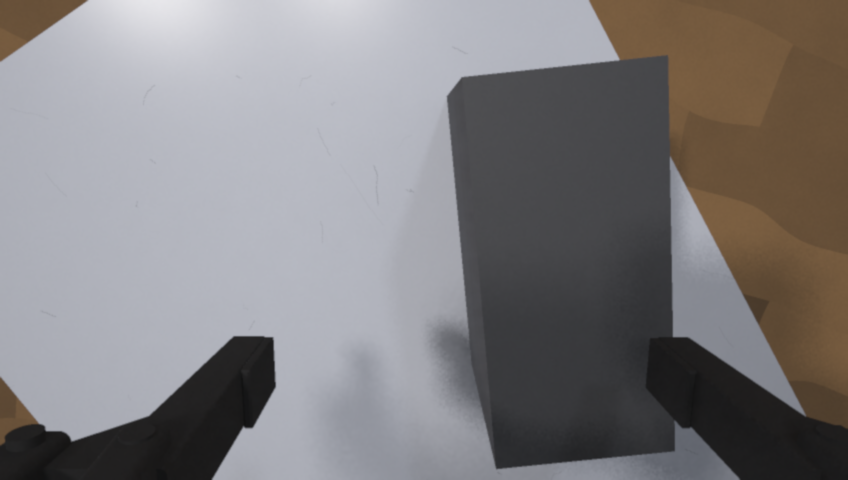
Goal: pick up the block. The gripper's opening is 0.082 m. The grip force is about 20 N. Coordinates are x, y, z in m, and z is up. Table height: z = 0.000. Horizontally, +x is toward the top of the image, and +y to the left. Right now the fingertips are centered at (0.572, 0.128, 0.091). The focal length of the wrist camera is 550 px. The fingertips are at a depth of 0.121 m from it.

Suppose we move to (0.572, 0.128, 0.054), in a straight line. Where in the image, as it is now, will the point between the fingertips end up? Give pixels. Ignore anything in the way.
(451, 309)

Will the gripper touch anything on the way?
Yes
